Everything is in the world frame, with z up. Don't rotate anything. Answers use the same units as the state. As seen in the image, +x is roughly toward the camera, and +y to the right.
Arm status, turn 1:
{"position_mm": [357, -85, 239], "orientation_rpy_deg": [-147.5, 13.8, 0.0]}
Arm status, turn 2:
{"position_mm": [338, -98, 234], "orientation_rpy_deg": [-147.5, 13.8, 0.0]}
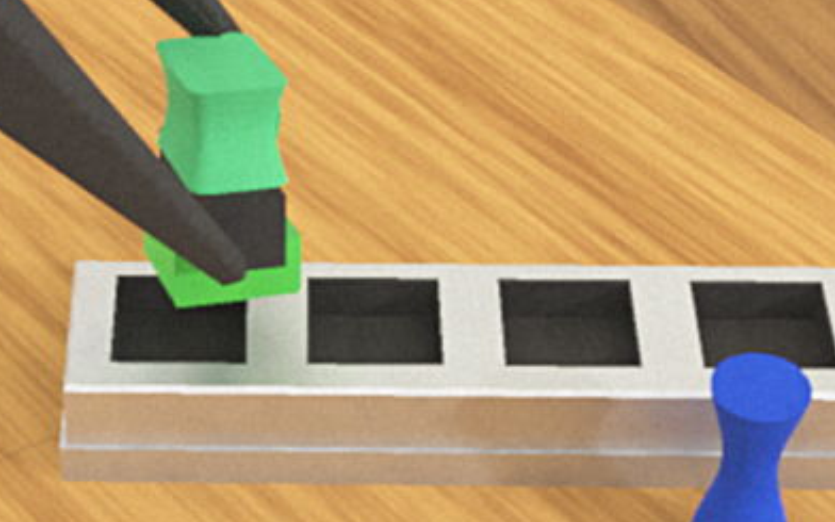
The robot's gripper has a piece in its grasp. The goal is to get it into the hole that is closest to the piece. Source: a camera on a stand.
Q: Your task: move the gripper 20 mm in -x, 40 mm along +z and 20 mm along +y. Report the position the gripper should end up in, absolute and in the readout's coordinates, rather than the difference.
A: [318, -78, 274]
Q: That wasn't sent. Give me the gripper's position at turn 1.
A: [357, -85, 239]
